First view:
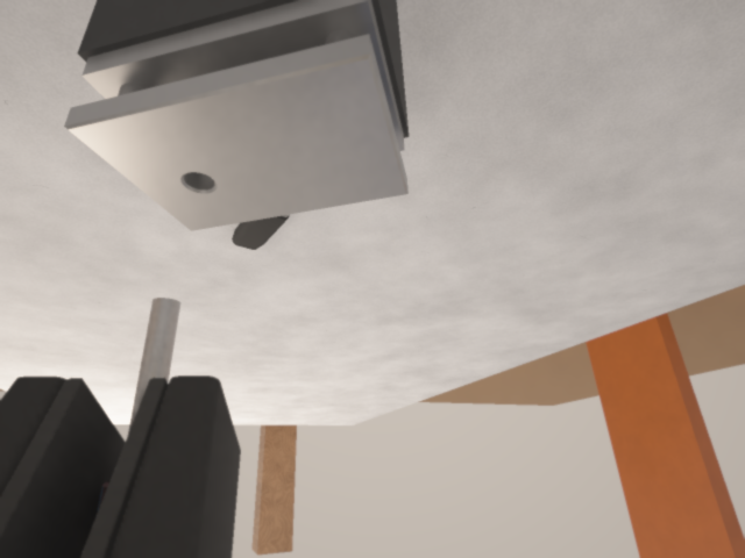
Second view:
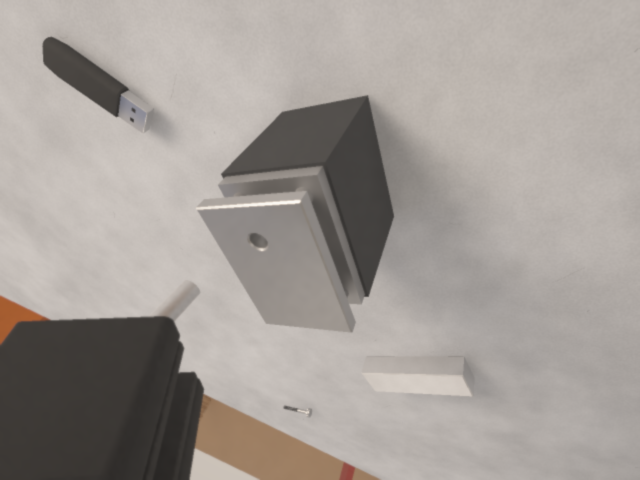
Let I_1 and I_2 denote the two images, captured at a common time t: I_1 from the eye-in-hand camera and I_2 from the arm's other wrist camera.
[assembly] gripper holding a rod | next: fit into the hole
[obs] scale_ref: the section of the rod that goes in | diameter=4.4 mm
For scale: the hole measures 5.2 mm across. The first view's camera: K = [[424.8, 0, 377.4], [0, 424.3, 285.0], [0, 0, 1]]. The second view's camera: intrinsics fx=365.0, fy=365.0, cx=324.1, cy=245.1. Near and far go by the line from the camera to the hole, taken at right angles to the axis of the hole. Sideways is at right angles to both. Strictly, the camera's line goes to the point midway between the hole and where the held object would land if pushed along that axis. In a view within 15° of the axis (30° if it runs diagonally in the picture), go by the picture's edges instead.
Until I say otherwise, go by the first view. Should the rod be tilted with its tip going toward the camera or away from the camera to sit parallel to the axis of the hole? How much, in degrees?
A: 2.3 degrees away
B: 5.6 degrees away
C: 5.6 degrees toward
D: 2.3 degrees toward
B

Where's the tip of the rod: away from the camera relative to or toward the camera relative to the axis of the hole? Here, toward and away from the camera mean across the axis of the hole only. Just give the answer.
away

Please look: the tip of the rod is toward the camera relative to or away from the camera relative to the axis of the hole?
away
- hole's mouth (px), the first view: (199, 183)
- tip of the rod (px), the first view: (166, 301)
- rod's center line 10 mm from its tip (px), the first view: (156, 360)
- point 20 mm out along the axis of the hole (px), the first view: (182, 284)
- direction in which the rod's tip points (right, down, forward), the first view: [0.00, -0.94, 0.33]
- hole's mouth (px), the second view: (257, 241)
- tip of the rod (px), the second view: (191, 287)
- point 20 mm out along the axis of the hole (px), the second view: (217, 300)
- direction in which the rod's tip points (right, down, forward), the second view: [0.41, -0.61, 0.68]
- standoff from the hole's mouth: 21 mm
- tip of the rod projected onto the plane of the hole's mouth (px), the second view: (238, 226)
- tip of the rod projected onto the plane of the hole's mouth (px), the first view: (185, 198)

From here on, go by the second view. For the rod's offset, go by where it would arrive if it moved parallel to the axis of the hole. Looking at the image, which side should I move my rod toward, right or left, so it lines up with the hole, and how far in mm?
Right, 6 mm

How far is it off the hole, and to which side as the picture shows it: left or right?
6 mm to the left

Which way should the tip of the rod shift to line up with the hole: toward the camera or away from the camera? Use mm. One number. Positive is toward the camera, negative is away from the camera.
-1

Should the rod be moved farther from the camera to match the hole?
Yes
